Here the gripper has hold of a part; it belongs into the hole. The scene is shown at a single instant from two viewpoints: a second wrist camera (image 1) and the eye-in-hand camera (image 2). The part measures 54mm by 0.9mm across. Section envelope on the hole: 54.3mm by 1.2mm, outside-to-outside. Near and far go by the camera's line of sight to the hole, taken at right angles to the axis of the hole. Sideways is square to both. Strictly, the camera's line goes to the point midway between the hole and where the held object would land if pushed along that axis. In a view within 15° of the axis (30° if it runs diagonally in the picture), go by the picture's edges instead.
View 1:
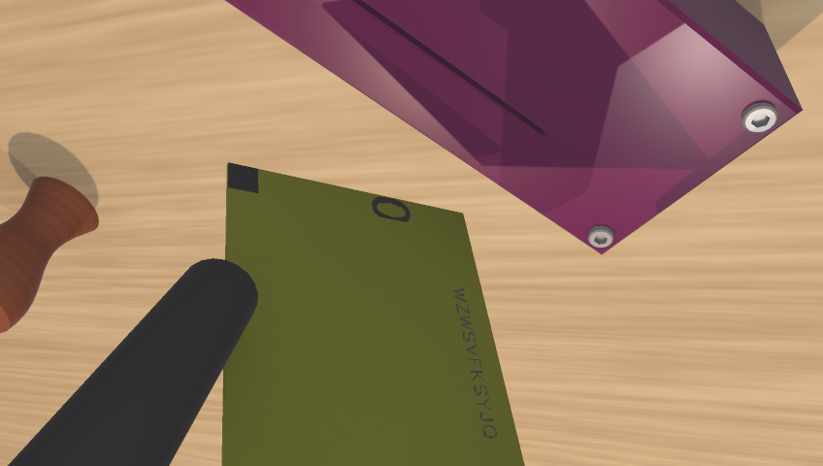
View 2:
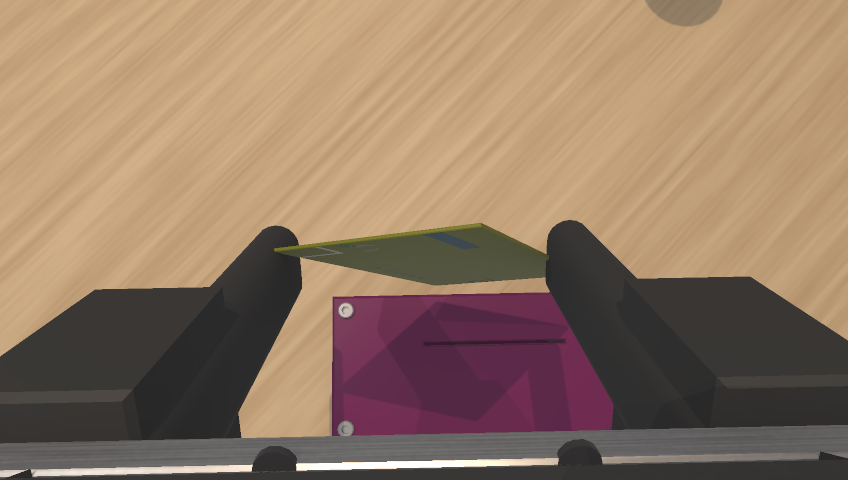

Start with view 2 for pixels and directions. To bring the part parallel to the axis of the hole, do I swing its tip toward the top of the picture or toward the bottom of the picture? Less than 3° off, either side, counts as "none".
none
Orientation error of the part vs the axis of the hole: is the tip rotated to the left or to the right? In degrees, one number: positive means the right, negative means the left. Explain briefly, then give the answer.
Tip at (505, 279)
50 mm back along its center line: (440, 260)
If it were straight, that would be at (528, 259)
The difference has a component of 86.4 px to the left
At about 3.73 px/mm, that's 86.4 / 3.73 = 23.2 mm
Its rear end leans asin(23.2 / 50) = 28° that way, so its tip points to the right
=> +28
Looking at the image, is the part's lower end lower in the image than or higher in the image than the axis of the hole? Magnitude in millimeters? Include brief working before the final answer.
Tip at (505, 279), hole at (494, 342)
Gap along the axis ≈ 25.7 mm
Pushed straight in, it lands at (496, 286)
Its miss has a component of 56.6 px toward the top of the picture
Scale that way ≈ 2.61 px/mm
Offset = 56.6 / 2.61 = 21.7 mm
=> 21.7 mm higher
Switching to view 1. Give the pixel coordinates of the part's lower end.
(357, 191)
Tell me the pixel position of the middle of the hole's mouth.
(445, 64)
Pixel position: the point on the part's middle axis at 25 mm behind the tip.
(371, 297)
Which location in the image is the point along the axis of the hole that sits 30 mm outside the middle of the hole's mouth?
(411, 139)
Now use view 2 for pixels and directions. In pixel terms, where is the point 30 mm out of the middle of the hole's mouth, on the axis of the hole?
(503, 342)
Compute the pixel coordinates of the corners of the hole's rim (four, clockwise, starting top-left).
(426, 342), (562, 339), (562, 342), (426, 345)
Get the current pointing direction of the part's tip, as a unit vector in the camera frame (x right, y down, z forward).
[0.47, 0.15, 0.87]
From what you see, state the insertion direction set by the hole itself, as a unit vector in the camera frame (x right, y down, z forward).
[0.00, 0.16, 0.99]
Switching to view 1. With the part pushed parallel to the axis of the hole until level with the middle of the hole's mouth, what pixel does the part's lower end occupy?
(391, 126)
